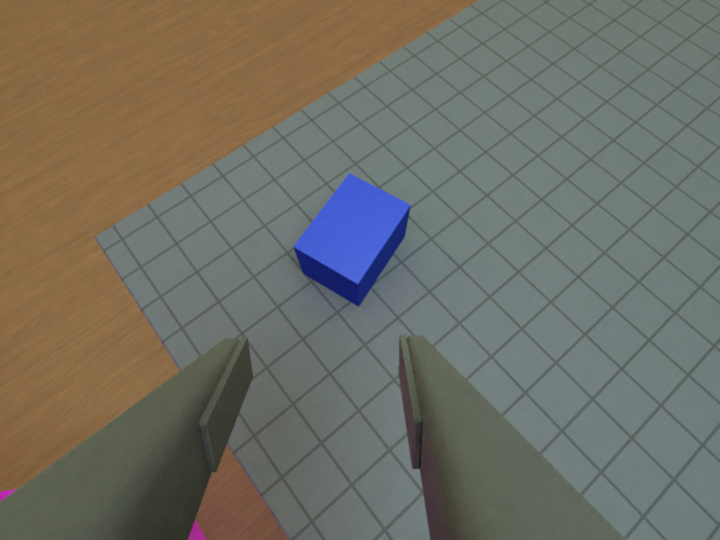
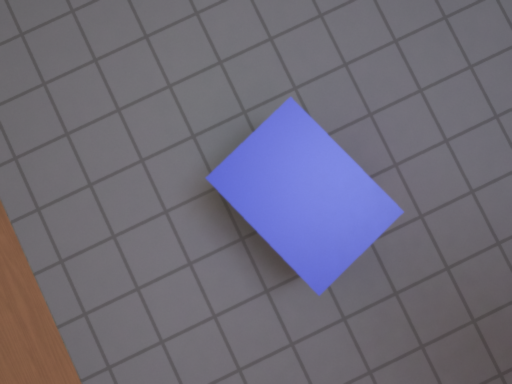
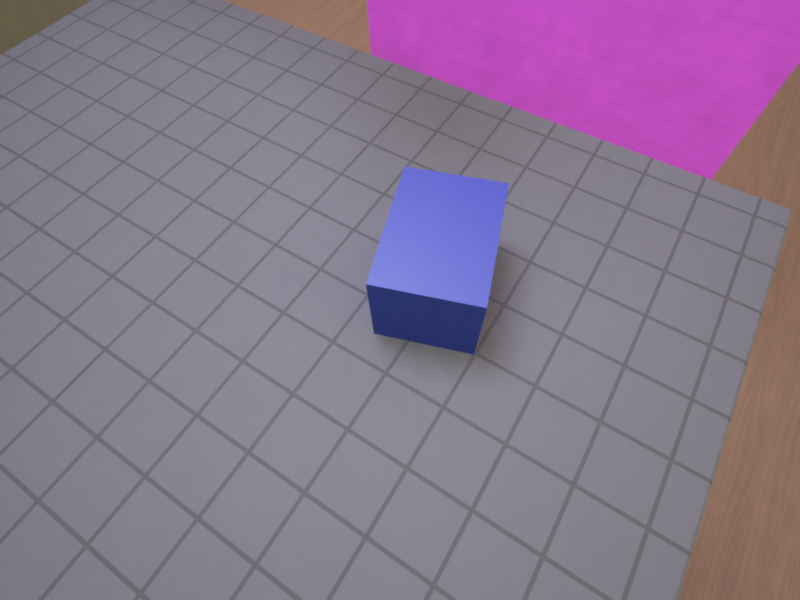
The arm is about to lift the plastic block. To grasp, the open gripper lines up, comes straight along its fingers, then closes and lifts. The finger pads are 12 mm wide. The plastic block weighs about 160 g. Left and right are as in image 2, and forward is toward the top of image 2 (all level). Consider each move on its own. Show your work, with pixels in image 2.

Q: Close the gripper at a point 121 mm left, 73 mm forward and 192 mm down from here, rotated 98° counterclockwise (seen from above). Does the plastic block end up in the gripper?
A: Open fingertips: (252, 121) and (319, 127)
Their height above the table: 5 mm
Way in: clear.
The fingers overlap it by 9 mm from their tips.
They meet a corner or a slope.
That's too steep for friction to hold.
Answer: No.

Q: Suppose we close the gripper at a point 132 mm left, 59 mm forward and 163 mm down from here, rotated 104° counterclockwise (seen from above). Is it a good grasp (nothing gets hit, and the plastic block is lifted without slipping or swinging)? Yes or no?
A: Open fingertips: (229, 139) and (308, 138)
Their height above the table: 33 mm
Way in: a finger hits the plastic block at (312, 122).
Answer: No
